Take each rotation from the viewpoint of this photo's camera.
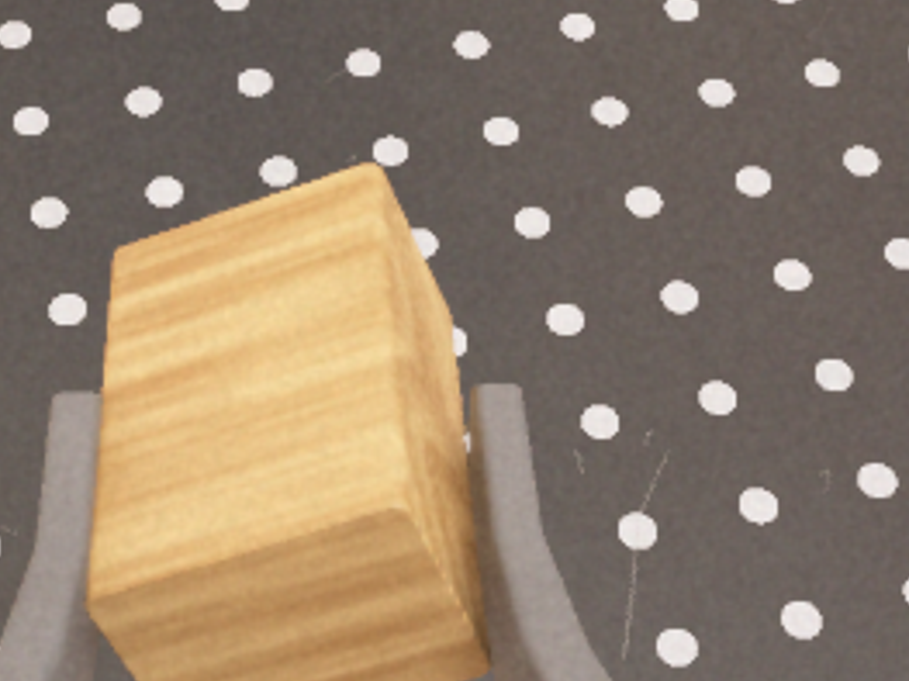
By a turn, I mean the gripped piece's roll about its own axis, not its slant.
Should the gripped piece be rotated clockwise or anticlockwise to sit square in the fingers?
Clockwise
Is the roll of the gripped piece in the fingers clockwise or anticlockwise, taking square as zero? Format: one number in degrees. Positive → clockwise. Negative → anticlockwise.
-22
